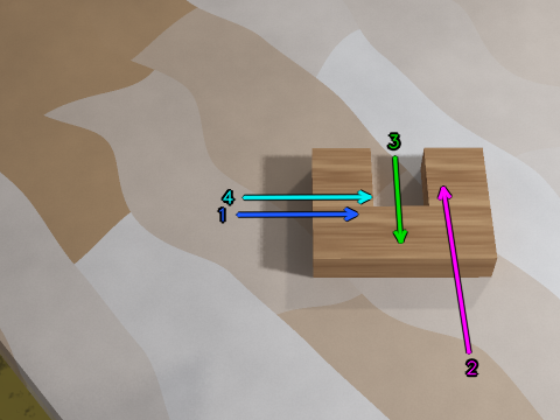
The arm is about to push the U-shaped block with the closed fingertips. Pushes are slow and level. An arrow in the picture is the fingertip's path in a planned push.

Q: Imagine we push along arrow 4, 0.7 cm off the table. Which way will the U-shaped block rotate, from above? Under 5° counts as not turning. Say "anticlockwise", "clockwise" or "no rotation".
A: clockwise
